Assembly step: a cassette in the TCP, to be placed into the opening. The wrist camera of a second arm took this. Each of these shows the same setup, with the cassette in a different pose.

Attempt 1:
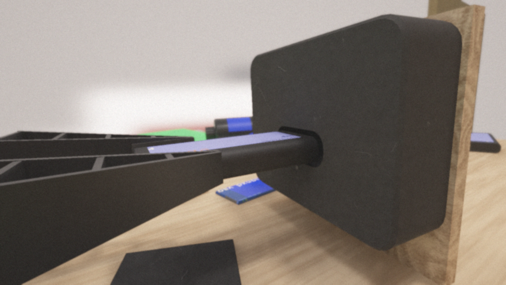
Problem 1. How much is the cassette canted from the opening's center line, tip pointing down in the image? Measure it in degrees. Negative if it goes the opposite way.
0

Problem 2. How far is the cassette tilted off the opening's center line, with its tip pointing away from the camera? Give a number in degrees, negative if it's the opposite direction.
0

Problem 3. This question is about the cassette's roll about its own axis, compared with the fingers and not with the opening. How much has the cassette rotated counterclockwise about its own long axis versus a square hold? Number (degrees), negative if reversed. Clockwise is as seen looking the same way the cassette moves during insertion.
0

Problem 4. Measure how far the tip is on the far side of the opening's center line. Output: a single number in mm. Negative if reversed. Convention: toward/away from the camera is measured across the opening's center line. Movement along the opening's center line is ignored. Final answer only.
0.0

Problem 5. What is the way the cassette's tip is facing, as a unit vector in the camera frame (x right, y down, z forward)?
[0.90, -0.12, 0.43]

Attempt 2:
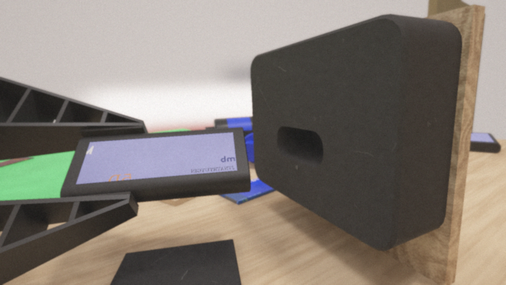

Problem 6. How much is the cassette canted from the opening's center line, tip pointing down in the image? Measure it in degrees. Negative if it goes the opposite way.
+4

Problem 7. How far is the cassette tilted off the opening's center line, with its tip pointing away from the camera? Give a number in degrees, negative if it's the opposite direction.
-18

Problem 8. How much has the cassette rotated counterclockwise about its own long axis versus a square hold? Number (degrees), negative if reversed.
0

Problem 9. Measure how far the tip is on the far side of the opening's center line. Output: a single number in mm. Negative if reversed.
+2.7

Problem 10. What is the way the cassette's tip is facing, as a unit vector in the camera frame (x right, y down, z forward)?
[0.99, -0.07, 0.12]

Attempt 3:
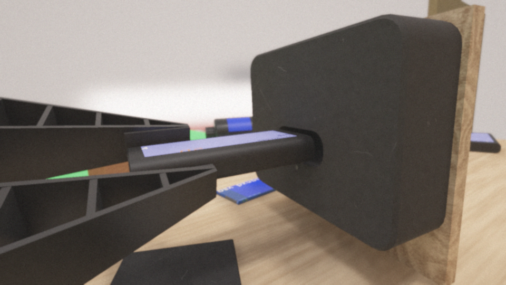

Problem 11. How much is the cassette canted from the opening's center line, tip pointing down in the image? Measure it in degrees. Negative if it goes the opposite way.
0

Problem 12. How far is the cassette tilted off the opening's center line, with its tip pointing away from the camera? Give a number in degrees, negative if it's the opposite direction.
0

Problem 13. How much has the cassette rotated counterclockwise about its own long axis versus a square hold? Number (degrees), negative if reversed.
+17

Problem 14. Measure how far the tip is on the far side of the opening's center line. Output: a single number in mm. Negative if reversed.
-0.6

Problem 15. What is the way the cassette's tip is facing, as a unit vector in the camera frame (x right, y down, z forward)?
[0.90, -0.12, 0.42]

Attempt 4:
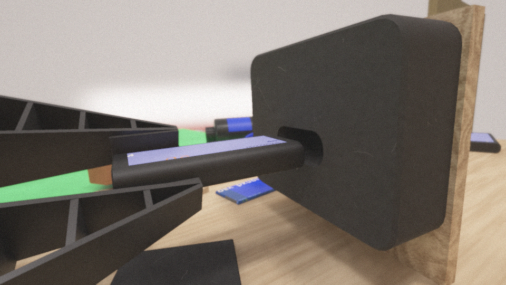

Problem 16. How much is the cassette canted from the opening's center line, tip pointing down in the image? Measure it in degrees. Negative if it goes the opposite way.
0

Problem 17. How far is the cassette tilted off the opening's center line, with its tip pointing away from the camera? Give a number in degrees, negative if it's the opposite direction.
0

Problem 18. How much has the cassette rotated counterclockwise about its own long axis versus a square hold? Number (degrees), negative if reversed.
+24

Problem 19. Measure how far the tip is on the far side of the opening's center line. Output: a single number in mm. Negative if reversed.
+0.3

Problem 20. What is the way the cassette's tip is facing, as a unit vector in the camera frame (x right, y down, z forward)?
[0.89, -0.12, 0.43]

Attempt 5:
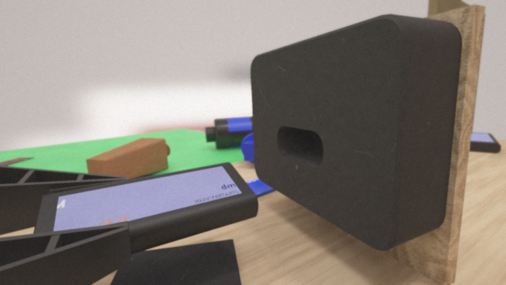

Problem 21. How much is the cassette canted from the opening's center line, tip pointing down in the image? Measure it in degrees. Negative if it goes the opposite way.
-1

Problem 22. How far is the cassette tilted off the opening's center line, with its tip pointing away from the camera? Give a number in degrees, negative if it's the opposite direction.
+2

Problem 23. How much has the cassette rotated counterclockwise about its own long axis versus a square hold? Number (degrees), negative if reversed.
-13

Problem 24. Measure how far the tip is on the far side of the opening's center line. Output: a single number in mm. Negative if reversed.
+4.5

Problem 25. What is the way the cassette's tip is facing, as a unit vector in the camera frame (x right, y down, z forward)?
[0.88, -0.13, 0.46]

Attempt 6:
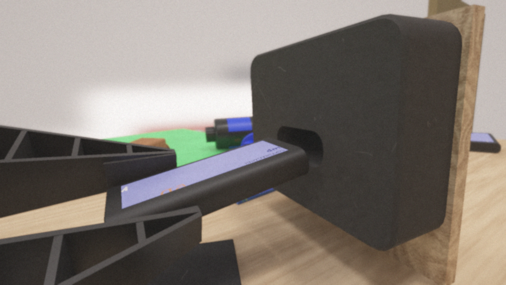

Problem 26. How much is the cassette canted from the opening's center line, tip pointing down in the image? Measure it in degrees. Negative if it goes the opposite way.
-9

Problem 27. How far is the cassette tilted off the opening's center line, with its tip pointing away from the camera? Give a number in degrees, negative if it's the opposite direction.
-2

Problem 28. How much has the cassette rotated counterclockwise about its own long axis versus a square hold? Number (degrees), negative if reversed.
+16

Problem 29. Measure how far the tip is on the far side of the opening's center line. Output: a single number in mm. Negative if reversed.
-6.2

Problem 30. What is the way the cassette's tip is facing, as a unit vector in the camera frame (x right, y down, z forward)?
[0.88, -0.28, 0.39]

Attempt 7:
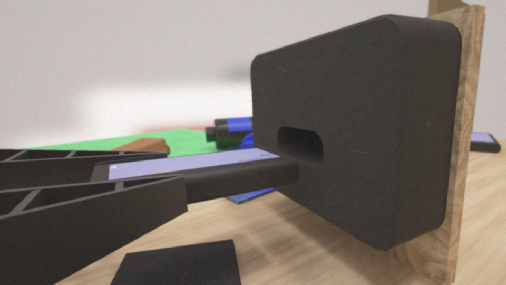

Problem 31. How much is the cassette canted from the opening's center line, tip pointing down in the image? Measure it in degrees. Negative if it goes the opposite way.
+2

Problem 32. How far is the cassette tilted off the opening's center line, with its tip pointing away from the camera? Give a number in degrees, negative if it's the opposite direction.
+2

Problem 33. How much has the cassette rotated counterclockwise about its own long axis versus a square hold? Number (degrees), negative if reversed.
0

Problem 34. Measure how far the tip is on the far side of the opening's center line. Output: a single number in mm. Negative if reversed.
-2.4

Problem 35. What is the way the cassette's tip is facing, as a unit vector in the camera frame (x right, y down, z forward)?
[0.89, -0.09, 0.45]
